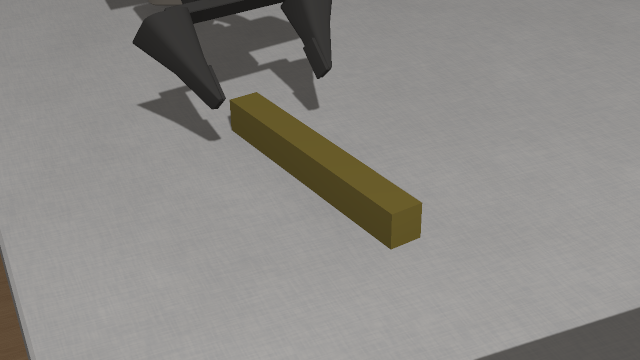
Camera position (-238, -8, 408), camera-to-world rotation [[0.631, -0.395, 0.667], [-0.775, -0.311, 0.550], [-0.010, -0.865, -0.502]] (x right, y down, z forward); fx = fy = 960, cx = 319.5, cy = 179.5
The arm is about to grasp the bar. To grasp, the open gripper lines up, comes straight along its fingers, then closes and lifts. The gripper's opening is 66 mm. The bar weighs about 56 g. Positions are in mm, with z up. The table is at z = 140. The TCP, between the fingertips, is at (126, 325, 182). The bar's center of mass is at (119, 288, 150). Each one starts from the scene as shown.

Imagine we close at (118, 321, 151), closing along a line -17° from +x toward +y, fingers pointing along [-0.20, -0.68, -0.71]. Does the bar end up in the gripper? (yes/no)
yes

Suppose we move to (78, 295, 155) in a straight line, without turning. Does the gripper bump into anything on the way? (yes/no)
yes

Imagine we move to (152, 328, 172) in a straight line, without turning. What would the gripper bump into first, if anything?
Nothing

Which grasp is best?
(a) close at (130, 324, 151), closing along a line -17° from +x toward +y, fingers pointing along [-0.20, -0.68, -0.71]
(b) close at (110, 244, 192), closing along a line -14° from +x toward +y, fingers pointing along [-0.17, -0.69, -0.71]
(a)

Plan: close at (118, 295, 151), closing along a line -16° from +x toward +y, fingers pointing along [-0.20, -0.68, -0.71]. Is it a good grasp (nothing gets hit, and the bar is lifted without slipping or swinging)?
Yes

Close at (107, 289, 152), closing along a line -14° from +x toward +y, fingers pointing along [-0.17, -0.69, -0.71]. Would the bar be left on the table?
No

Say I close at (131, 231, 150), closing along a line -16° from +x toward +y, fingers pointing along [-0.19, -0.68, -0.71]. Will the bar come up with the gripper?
No

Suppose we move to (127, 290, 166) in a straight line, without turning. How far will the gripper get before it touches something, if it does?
All the way

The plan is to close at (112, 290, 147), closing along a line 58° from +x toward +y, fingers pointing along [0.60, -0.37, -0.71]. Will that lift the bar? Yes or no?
No

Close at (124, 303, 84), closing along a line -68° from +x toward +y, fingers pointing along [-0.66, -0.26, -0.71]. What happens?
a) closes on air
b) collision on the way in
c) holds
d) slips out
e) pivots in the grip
b

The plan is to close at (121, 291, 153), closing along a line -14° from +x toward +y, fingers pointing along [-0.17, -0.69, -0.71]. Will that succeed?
Yes

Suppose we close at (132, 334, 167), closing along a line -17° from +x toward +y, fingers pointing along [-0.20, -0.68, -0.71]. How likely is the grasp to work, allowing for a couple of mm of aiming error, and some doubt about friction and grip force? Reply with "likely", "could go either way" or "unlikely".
could go either way

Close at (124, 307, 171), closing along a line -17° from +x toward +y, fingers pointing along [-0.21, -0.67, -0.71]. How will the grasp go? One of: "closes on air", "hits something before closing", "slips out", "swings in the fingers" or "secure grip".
closes on air
